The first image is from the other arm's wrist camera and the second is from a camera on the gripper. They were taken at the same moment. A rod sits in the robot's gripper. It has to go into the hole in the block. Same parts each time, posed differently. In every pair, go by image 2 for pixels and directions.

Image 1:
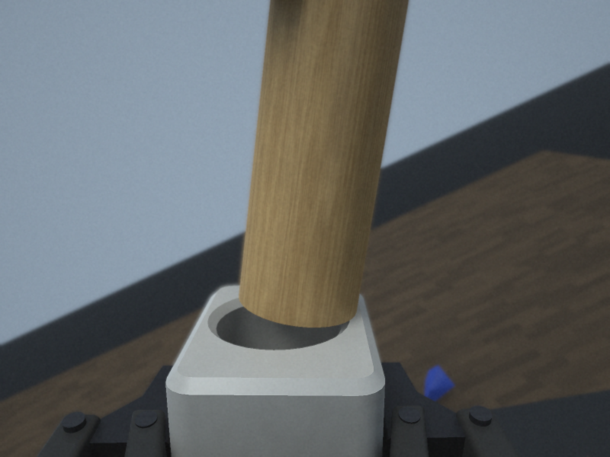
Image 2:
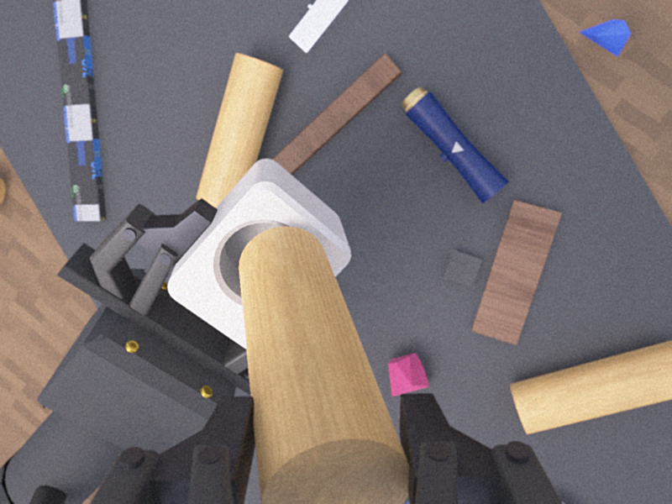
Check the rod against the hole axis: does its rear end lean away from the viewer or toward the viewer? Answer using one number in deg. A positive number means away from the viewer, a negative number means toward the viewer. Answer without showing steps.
+5

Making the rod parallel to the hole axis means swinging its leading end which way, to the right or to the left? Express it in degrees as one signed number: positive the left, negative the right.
-6

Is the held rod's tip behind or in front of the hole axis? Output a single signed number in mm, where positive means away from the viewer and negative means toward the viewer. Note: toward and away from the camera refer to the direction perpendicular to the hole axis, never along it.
-1.0
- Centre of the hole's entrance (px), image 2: [263, 266]
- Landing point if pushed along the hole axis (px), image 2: [283, 263]

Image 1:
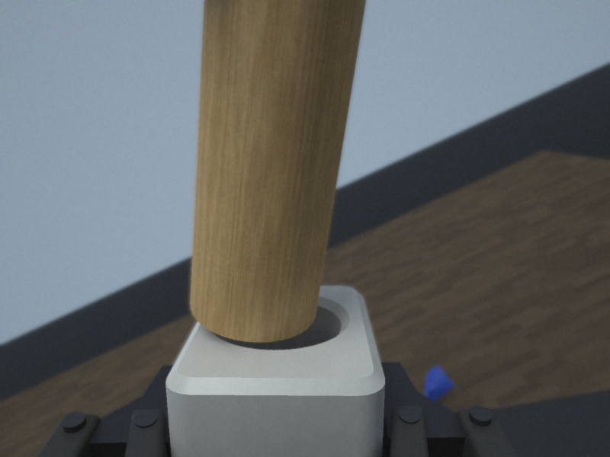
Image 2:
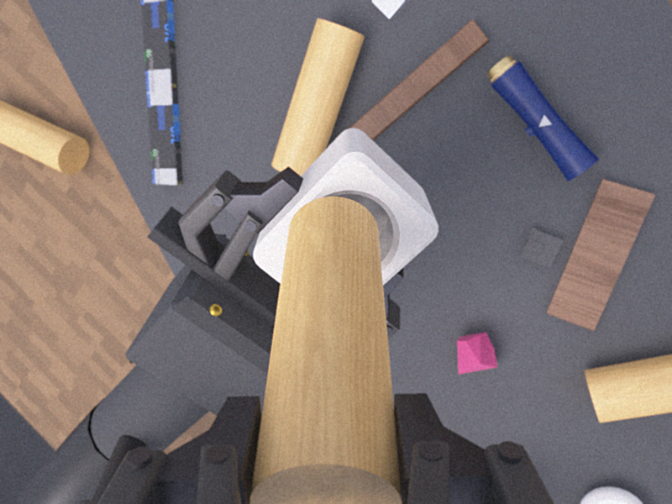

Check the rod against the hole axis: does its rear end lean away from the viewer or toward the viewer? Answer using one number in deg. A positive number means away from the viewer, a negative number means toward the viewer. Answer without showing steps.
+12

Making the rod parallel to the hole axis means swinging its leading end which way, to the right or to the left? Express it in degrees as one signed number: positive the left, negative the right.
+1

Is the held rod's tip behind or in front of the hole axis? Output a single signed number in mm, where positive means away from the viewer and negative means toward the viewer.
-2.9
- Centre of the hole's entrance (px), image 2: [349, 238]
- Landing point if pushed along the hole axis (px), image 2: [333, 230]

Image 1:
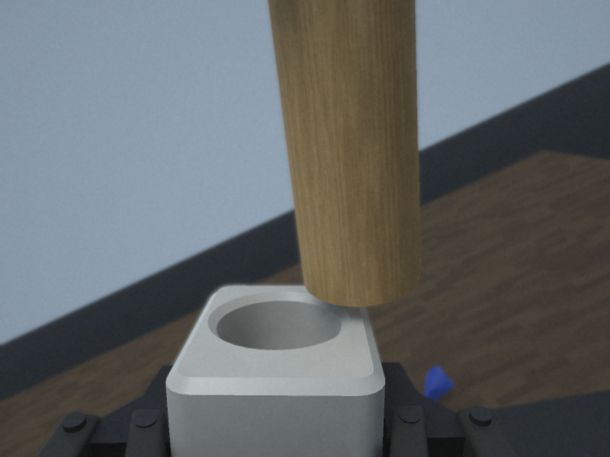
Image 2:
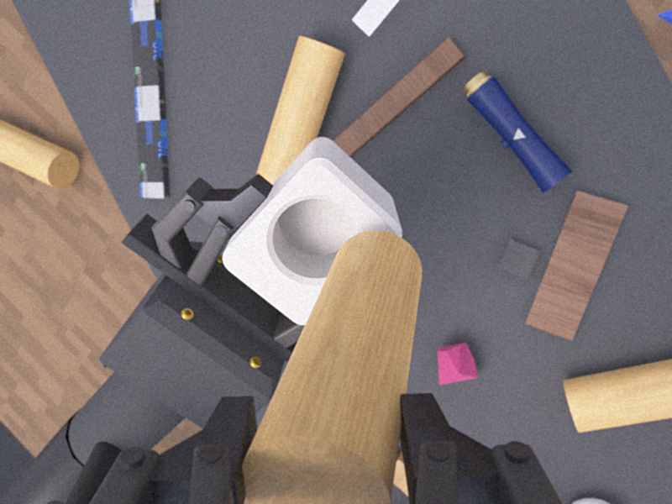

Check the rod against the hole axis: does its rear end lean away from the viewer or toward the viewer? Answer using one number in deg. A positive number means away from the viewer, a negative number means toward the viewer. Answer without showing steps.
+3

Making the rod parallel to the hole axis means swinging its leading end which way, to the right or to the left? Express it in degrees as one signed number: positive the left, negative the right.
+11

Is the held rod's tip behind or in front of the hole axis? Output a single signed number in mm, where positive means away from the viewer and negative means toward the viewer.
+8.2
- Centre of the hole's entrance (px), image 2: [315, 242]
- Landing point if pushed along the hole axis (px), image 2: [376, 261]

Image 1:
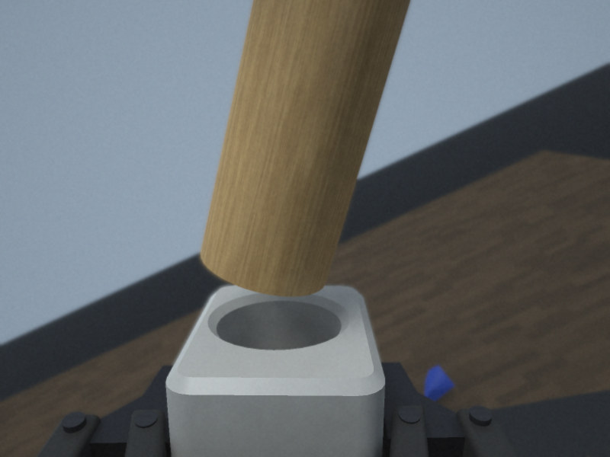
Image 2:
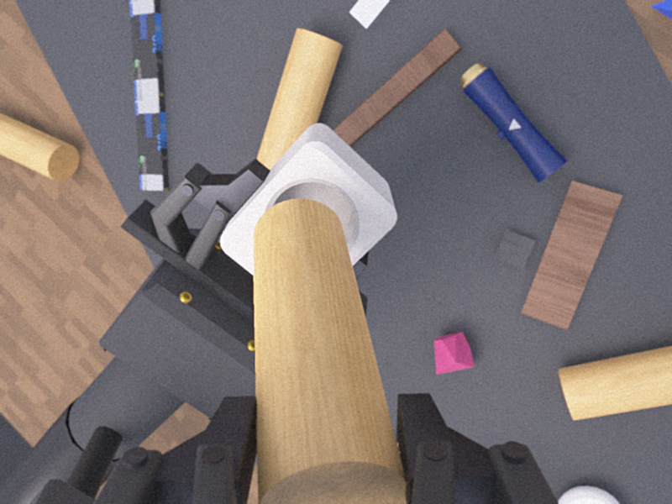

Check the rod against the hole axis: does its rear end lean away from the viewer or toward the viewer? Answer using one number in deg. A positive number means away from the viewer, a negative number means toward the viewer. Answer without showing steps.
+12

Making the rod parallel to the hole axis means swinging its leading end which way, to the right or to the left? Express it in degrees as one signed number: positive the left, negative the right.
-10

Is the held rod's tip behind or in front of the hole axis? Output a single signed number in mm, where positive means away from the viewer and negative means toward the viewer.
-0.2
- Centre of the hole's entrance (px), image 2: [311, 224]
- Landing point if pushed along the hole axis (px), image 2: [301, 222]

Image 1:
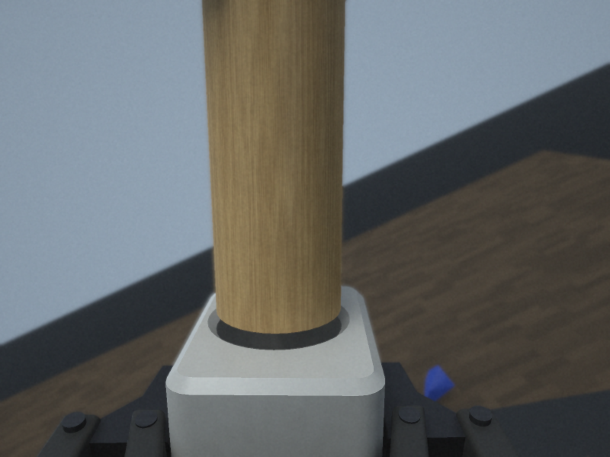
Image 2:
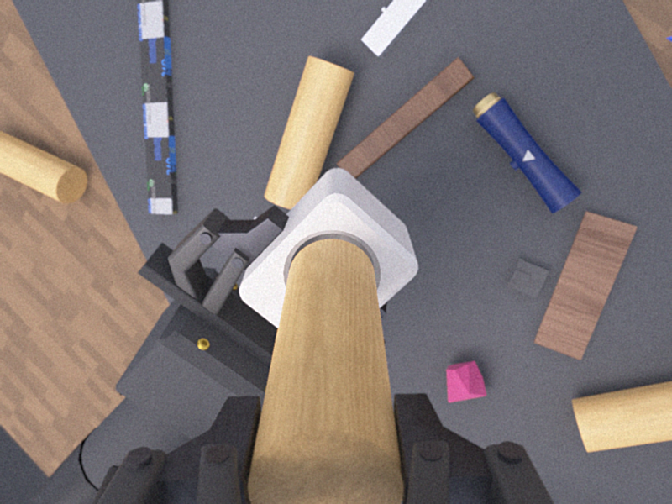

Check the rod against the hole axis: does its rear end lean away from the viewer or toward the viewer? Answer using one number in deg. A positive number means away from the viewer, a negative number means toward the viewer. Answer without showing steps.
0

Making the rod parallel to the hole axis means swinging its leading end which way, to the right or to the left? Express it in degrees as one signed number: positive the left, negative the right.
0

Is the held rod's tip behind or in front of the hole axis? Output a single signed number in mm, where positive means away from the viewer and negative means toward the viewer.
0.0
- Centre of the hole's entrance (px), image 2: [331, 275]
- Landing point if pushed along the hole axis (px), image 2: [331, 275]

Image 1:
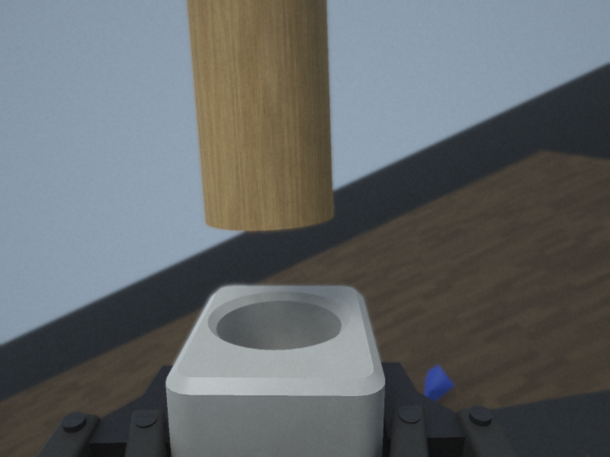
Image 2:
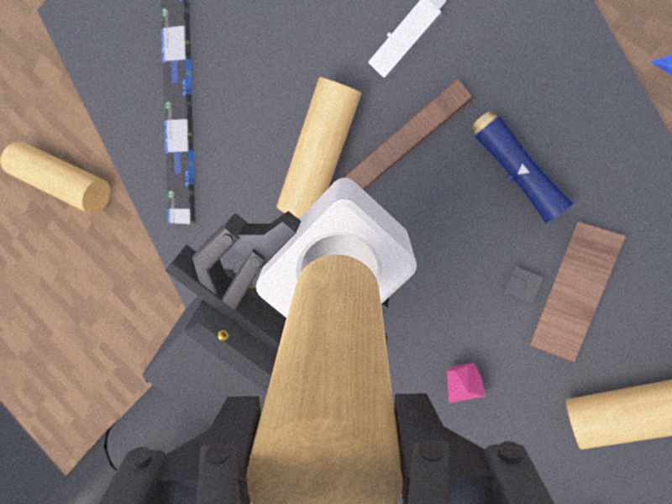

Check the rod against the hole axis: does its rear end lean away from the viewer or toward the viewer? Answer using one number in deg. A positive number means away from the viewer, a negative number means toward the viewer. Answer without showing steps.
-3

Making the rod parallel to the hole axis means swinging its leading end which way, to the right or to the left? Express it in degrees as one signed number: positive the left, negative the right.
0

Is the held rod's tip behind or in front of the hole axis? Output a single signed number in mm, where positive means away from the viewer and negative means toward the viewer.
-2.5
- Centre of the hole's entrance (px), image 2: [339, 272]
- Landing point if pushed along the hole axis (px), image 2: [338, 267]
